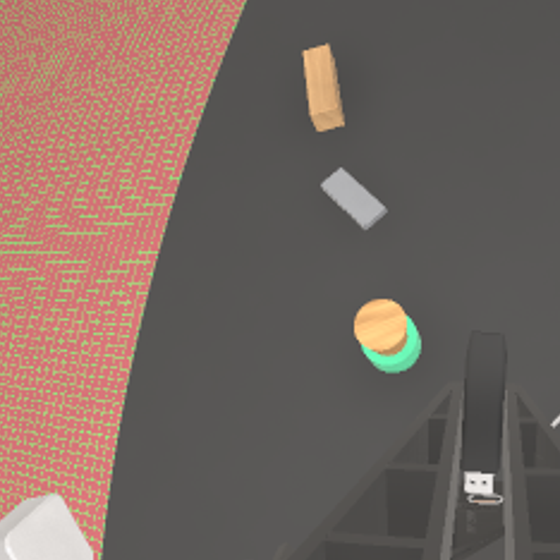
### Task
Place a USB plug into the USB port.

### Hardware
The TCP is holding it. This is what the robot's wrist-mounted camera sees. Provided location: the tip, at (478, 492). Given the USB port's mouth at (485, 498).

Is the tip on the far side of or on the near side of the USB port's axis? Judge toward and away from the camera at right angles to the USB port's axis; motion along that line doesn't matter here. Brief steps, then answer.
Tip at (478, 492), USB port at (485, 498)
Gap along the axis ≈ 4.0 mm
Pushed straight in, it lands at (478, 503)
Its miss has a component of 4.9 px to the near side
Scale that way ≈ 1.77 px/mm
Offset = 4.9 / 1.77 = 2.8 mm
Answer: Near side
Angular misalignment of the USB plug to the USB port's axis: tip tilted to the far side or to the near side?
Near side
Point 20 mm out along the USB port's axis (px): (487, 440)
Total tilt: 15°
